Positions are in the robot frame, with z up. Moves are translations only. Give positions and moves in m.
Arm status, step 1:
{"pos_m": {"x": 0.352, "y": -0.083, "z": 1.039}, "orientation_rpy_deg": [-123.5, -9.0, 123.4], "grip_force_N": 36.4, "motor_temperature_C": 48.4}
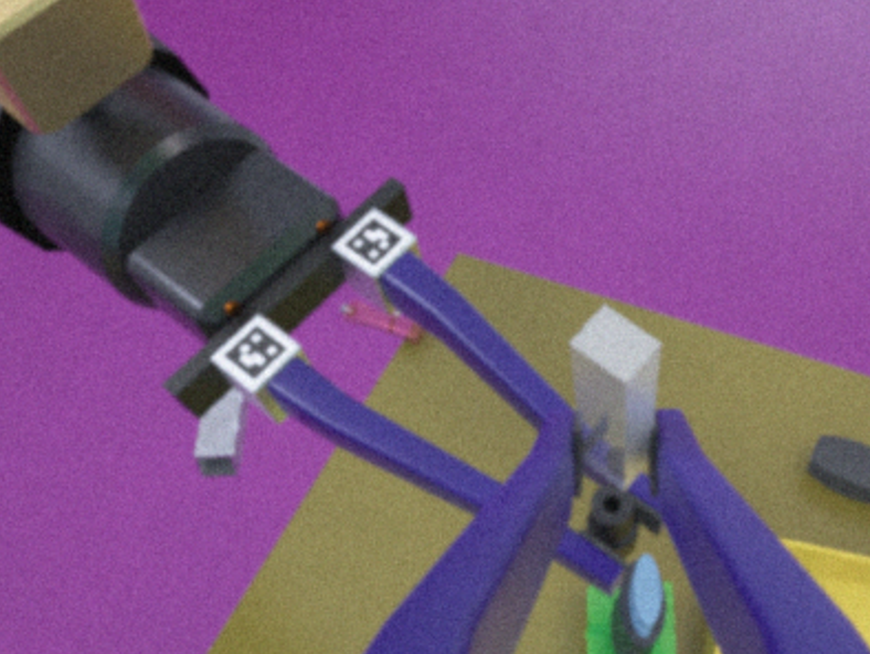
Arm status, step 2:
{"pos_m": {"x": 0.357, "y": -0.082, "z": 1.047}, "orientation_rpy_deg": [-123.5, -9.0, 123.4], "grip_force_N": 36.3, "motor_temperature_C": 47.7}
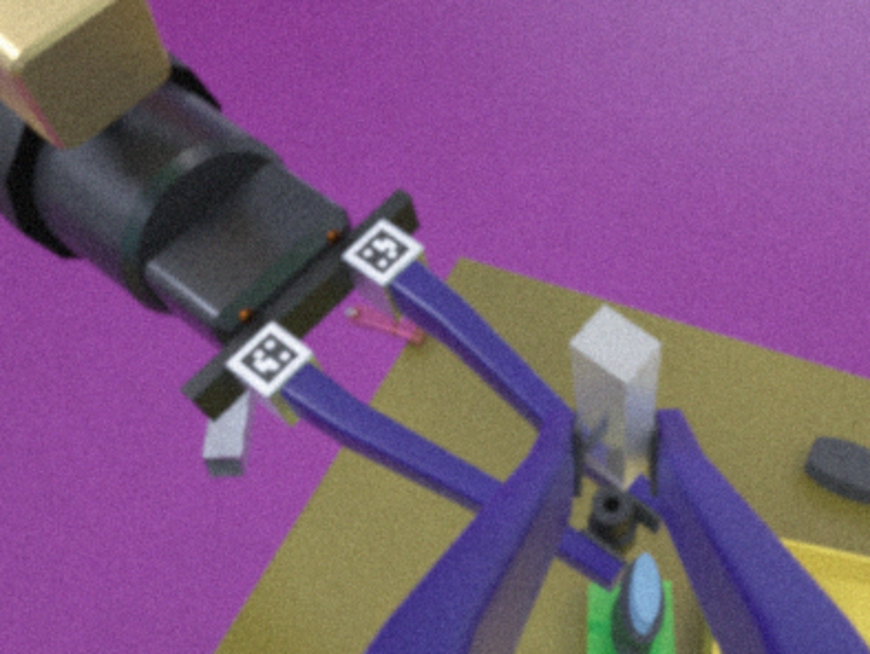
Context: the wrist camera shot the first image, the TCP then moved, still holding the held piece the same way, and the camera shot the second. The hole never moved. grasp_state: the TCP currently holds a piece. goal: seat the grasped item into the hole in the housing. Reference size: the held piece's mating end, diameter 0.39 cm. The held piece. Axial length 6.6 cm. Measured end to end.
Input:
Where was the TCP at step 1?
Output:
{"x": 0.352, "y": -0.083, "z": 1.039}
